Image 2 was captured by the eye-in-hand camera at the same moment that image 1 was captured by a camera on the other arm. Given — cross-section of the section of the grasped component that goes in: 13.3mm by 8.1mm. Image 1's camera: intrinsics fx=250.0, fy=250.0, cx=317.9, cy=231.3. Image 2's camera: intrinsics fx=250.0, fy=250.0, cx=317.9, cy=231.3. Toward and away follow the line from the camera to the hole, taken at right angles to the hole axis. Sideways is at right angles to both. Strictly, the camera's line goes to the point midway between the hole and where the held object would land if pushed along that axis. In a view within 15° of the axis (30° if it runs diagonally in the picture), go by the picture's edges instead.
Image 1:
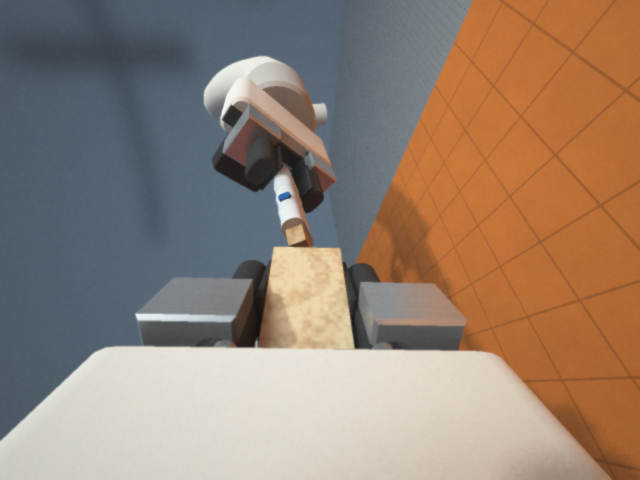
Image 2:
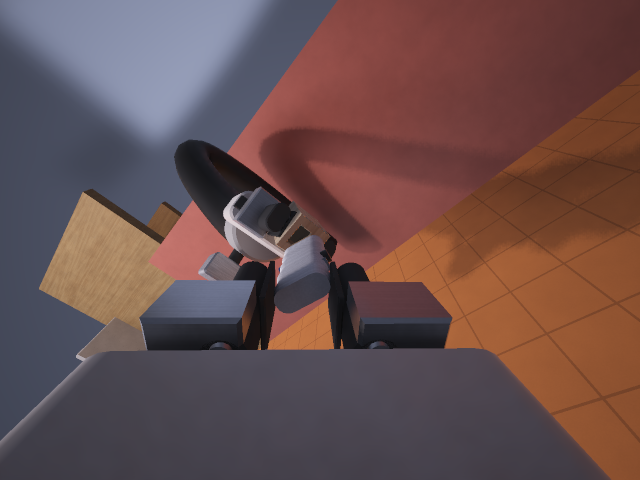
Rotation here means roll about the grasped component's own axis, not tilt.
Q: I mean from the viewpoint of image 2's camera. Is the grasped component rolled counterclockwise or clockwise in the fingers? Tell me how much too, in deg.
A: 31° counterclockwise
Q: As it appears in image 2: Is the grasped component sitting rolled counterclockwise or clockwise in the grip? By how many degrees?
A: 31° counterclockwise
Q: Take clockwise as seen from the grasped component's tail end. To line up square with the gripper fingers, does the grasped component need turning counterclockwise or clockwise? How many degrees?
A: 31° clockwise
